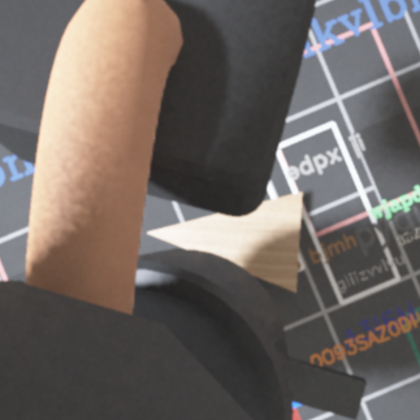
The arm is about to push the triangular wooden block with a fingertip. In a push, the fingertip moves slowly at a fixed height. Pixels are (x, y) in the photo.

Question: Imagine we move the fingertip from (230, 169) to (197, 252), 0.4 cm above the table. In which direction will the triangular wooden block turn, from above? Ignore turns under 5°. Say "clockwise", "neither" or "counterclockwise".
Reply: counterclockwise

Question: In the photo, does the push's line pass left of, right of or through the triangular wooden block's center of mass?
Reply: Left of it
